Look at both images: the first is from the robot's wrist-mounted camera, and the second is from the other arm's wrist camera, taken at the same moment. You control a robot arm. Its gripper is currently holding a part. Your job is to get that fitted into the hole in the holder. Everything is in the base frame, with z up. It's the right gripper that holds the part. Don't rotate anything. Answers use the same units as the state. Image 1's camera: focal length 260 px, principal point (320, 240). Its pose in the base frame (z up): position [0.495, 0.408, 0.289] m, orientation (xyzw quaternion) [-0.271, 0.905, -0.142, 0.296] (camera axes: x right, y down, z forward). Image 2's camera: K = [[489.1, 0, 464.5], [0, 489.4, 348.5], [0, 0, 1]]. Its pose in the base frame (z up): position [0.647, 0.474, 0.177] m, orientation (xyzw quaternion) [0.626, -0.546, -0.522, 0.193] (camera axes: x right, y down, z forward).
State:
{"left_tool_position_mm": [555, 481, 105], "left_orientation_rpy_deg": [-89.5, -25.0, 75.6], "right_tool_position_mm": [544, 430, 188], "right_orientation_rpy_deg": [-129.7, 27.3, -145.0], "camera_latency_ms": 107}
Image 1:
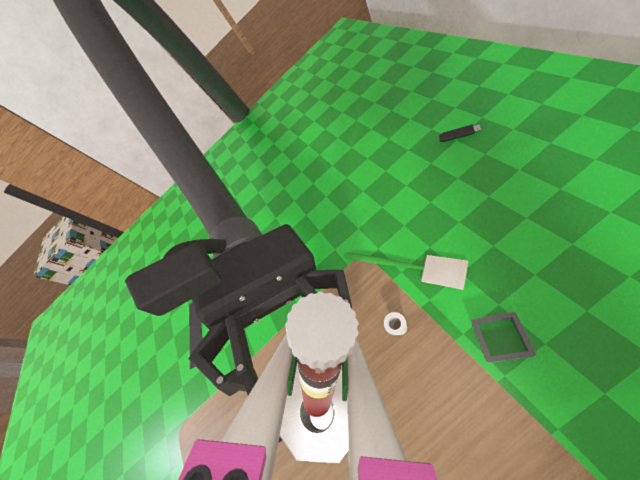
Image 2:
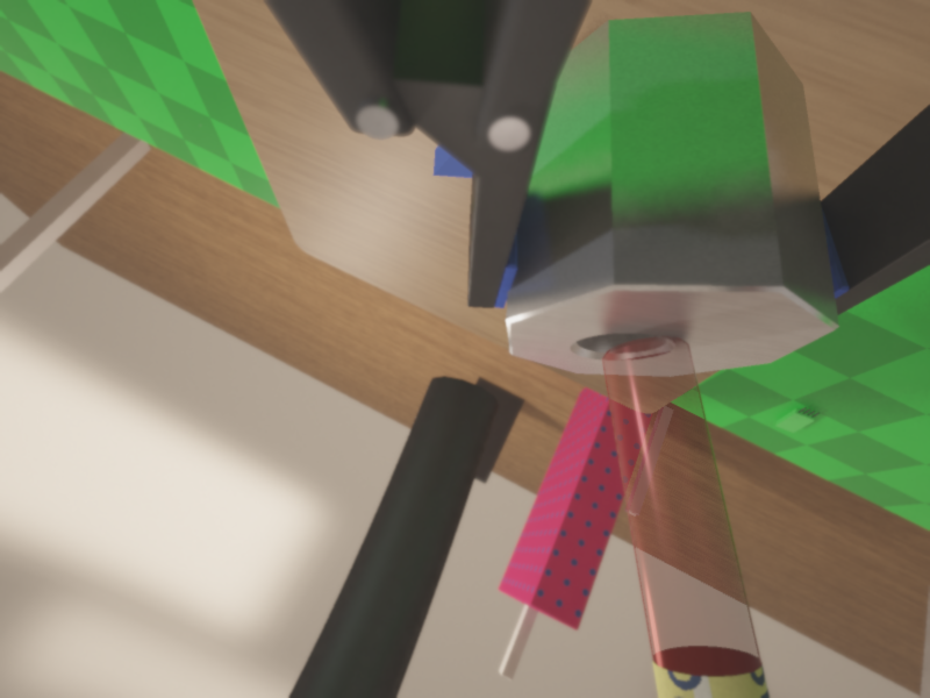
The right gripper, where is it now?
[544, 430, 188]

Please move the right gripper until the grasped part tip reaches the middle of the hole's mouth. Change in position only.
[-4, 4, -1]

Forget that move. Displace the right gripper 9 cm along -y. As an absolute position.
[544, 340, 188]
